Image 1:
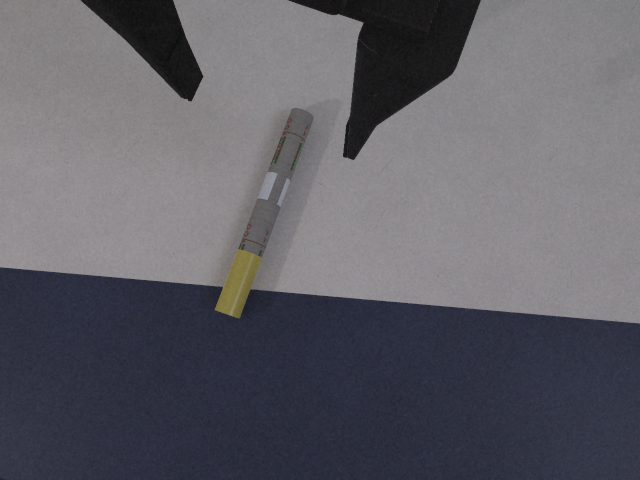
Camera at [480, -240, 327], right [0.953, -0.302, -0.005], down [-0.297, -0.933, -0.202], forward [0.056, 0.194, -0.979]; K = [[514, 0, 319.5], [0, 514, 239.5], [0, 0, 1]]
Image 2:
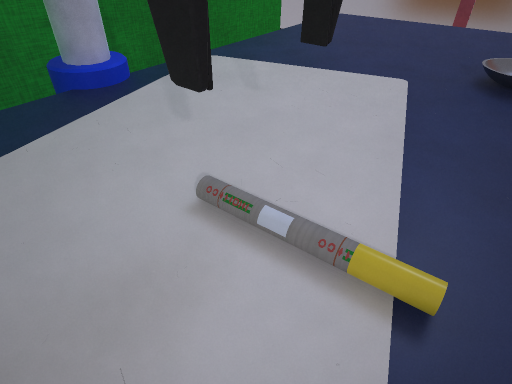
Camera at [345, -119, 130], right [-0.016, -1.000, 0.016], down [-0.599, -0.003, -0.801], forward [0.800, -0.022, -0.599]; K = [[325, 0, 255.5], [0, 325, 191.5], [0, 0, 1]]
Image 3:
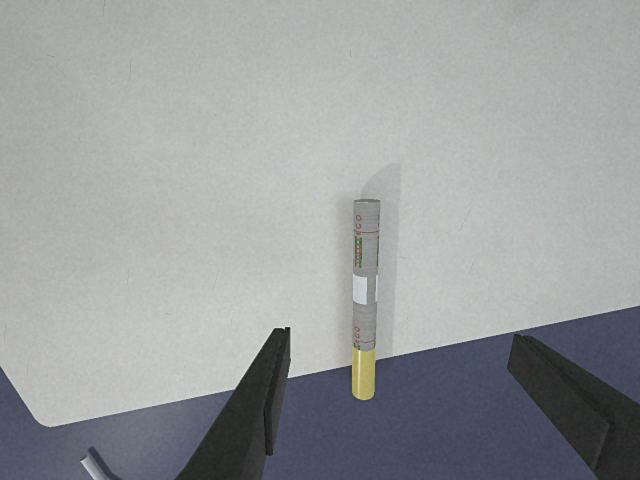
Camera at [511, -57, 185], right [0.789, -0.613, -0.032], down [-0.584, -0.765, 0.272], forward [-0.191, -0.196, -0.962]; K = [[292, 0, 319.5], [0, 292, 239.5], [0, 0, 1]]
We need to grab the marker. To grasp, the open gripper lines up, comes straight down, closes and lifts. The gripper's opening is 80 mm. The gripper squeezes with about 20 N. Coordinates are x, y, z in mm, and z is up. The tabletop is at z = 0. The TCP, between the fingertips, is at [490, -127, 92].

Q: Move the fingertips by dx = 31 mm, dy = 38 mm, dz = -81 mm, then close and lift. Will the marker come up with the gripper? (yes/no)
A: no

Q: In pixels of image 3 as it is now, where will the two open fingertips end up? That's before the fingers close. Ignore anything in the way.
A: [307, 188] and [443, 190]

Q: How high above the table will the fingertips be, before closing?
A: 11 mm
